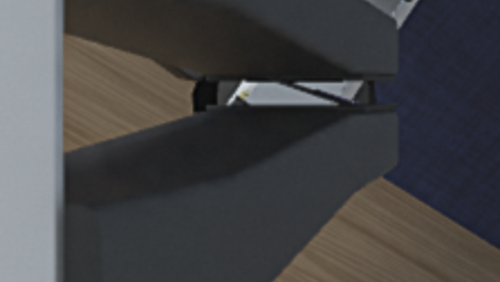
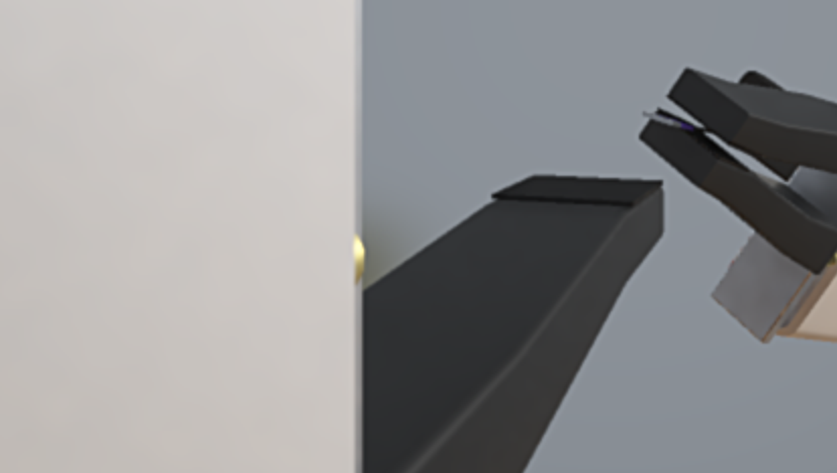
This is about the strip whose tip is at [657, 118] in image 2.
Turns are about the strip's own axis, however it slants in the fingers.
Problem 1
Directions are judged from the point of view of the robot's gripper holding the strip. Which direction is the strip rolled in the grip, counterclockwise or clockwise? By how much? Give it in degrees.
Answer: clockwise, 18°
